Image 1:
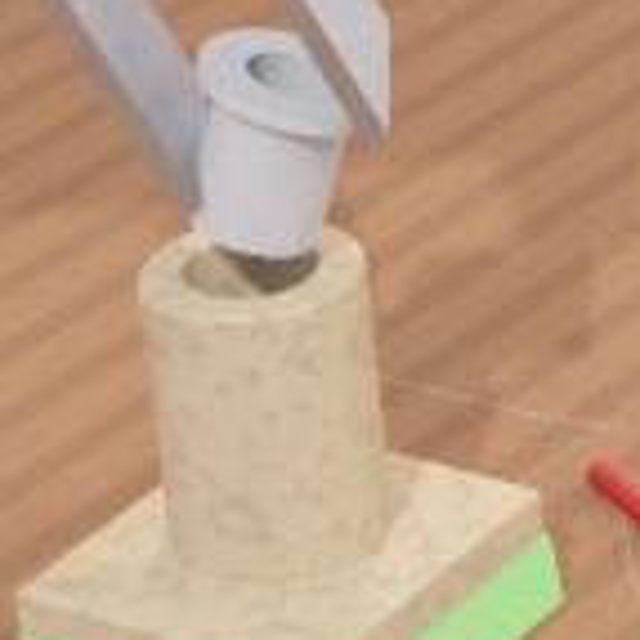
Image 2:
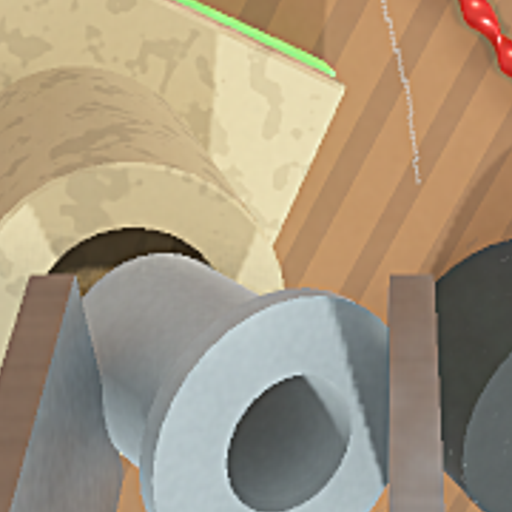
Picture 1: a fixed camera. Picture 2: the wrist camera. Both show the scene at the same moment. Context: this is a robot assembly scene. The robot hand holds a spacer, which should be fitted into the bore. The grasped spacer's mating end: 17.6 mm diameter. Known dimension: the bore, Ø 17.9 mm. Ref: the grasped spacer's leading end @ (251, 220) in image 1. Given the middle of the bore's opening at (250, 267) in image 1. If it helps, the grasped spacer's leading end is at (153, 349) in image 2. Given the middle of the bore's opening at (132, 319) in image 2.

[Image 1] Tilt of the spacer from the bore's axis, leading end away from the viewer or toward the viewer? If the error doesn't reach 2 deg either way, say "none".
Away

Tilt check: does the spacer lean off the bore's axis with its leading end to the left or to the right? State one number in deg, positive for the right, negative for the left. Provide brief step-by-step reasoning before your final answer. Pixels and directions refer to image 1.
Leading end at (251, 220)
20 mm back along its center line: (288, 84)
If it were straight, that would be at (234, 78)
The difference has a component of 52.3 px to the right
At about 7.95 px/mm, that's 52.3 / 7.95 = 6.6 mm
Its back end leans asin(6.6 / 20) = 19° that way, so its leading end points to the left
So: -19

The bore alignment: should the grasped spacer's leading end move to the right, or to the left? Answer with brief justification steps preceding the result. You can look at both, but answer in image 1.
Leading end at (251, 220), bore at (250, 267)
Gap along the axis ≈ 6.7 mm
Pushed straight in, it lands at (256, 267)
Its miss has a component of 6.1 px to the right
Scale that way ≈ 7.8 px/mm
Offset = 6.1 / 7.8 = 0.8 mm
So: Left

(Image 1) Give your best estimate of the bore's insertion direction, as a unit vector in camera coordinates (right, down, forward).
[0.12, 0.91, 0.39]

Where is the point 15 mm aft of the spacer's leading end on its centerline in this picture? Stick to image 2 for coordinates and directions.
(245, 413)

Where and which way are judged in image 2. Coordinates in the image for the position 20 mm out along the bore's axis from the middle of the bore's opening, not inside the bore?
(170, 419)

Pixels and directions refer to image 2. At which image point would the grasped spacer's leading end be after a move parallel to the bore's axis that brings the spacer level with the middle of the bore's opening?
(141, 320)
